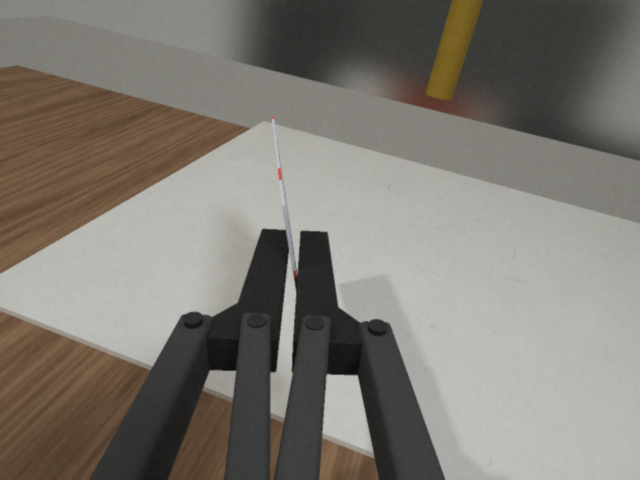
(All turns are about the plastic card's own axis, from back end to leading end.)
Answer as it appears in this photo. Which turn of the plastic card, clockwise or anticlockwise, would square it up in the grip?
Clockwise
